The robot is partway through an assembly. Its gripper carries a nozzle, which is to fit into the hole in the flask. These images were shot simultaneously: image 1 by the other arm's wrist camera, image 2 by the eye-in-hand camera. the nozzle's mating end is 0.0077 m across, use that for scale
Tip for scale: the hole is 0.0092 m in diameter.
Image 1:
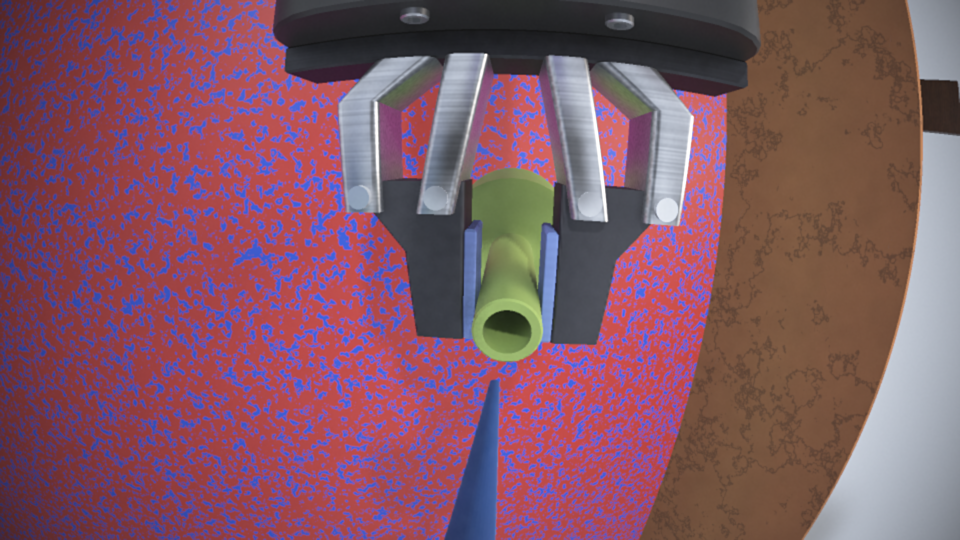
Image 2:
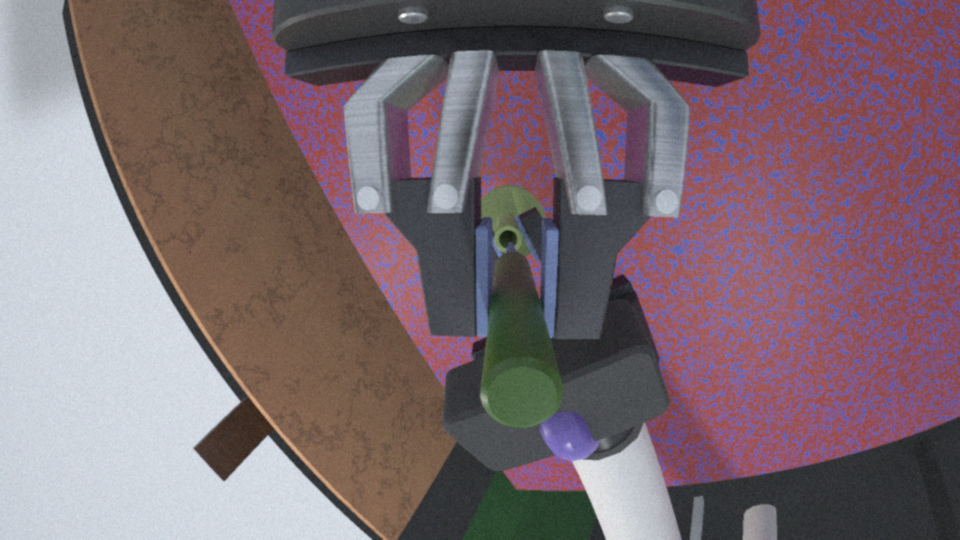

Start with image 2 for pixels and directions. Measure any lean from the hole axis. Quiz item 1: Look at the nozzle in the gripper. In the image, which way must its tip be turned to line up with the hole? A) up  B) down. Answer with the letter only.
A
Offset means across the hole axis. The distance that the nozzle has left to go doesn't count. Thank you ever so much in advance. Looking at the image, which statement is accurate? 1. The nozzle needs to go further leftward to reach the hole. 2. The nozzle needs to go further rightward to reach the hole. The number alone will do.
1
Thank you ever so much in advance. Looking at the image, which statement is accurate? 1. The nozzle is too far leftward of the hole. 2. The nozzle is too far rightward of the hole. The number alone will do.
2
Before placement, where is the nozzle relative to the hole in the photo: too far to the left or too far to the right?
It's too far to the right.
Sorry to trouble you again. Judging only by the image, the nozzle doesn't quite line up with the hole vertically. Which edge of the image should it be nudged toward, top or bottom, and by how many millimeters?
Bottom, 1.0 mm
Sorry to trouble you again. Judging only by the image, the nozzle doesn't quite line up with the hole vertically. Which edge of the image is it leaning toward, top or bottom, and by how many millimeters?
Top, 1.0 mm
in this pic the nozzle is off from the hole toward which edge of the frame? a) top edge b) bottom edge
a
